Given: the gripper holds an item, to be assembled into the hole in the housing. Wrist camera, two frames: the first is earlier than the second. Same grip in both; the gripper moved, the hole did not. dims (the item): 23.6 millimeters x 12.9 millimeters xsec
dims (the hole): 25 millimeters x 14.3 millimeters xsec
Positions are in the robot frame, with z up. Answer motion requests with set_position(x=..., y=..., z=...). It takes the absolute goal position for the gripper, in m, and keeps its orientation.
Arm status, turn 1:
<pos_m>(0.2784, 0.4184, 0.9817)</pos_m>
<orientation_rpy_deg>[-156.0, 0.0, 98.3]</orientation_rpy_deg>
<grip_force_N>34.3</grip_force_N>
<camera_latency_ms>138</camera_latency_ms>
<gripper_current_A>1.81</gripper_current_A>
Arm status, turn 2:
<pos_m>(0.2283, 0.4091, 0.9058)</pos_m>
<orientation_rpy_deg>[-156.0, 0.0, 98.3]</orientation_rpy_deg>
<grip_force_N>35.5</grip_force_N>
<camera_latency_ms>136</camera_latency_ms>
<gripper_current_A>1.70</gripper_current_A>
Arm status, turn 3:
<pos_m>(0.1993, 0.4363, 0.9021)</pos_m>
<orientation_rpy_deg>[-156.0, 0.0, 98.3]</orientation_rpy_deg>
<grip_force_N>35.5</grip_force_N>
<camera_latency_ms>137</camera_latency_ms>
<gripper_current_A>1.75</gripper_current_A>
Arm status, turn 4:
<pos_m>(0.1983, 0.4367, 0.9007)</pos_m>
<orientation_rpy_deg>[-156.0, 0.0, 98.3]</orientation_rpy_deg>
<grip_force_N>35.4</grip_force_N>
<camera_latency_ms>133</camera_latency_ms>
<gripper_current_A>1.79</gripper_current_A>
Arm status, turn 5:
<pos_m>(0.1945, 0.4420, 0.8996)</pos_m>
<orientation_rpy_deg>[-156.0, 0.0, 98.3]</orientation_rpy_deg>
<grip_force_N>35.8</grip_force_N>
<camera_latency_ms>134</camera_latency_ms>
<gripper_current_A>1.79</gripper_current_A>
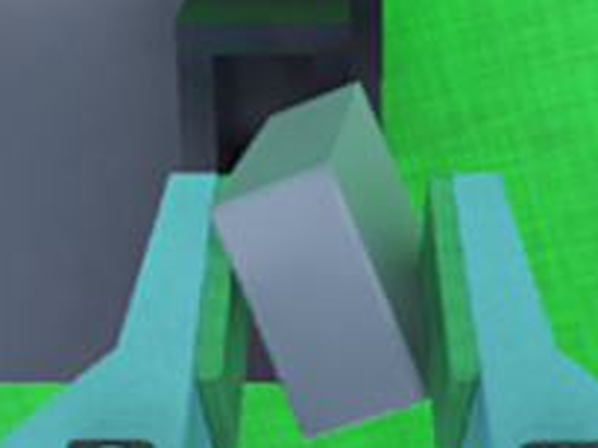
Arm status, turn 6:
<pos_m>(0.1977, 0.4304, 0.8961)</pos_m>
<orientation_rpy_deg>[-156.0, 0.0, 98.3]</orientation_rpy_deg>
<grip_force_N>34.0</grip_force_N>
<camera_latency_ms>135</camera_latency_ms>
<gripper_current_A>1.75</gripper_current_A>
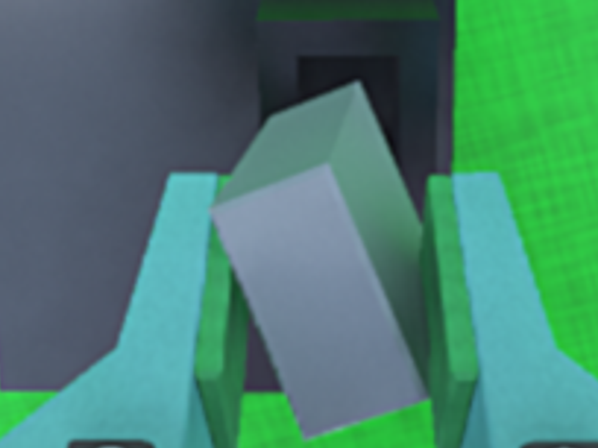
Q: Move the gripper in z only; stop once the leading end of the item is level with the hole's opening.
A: set_position(x=0.1977, y=0.4304, z=0.8900)
